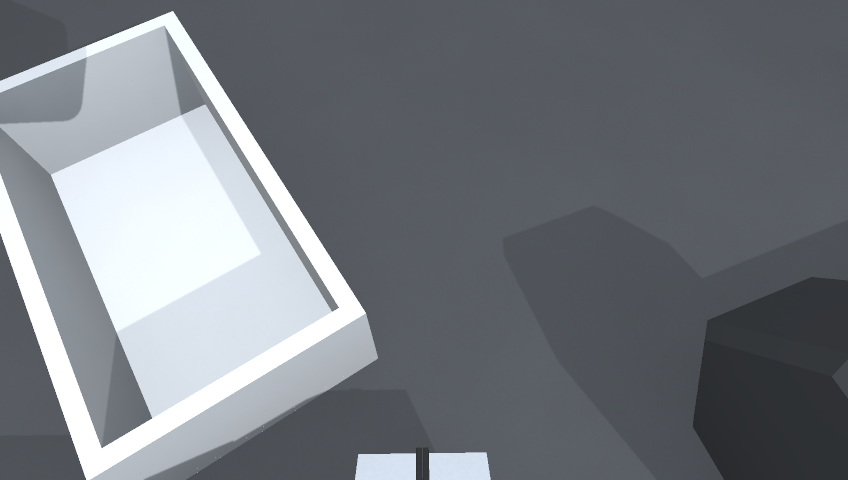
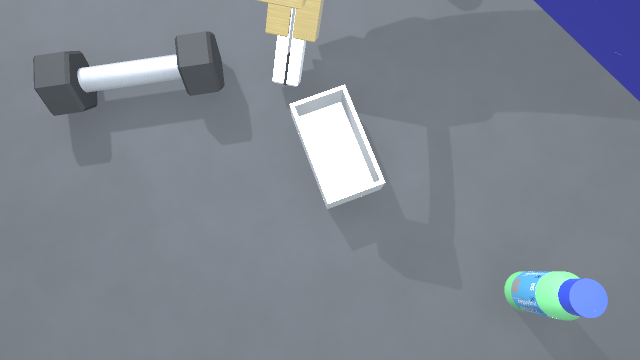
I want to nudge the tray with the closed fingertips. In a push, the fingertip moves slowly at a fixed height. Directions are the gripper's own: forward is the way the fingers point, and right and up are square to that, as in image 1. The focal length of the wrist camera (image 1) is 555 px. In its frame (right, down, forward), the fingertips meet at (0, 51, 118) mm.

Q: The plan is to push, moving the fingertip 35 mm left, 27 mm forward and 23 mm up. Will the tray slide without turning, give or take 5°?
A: Yes.

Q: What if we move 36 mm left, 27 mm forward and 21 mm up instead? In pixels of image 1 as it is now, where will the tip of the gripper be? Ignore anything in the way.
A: (272, 328)

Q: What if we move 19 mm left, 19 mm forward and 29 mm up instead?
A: (335, 315)
